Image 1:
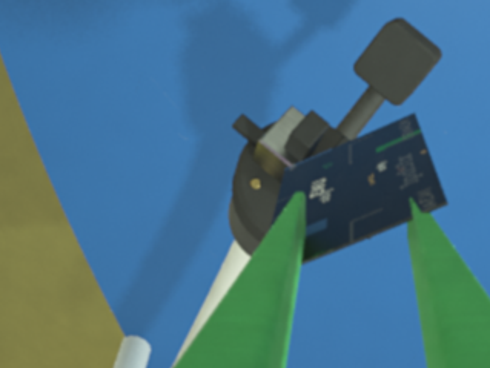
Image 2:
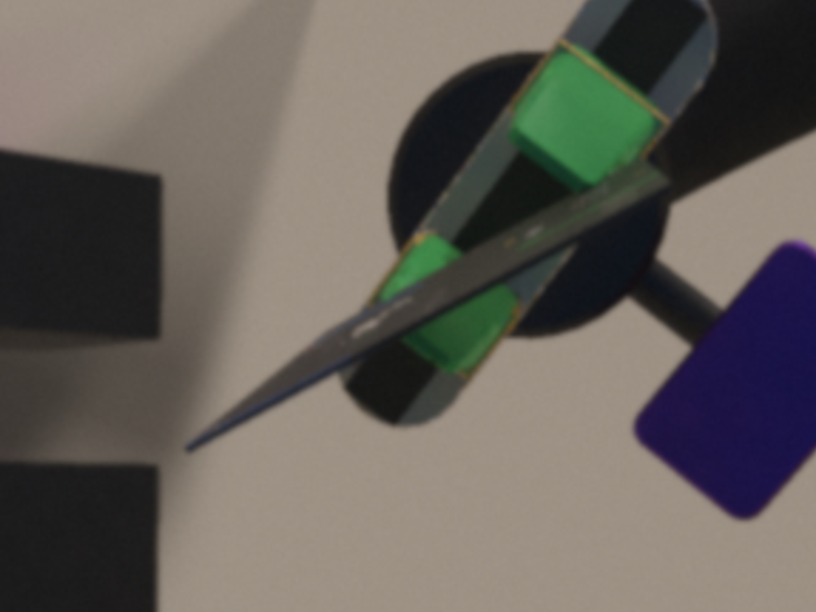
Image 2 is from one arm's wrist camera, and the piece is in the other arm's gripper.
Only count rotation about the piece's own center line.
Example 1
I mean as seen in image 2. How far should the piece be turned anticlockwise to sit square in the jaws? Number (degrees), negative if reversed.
24.5

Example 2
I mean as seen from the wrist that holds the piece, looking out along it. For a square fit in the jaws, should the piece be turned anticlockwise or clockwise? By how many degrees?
clockwise, 24.5°

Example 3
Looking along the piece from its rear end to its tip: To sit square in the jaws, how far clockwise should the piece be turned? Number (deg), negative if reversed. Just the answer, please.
24.5

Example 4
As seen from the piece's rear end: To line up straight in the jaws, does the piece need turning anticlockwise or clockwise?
clockwise
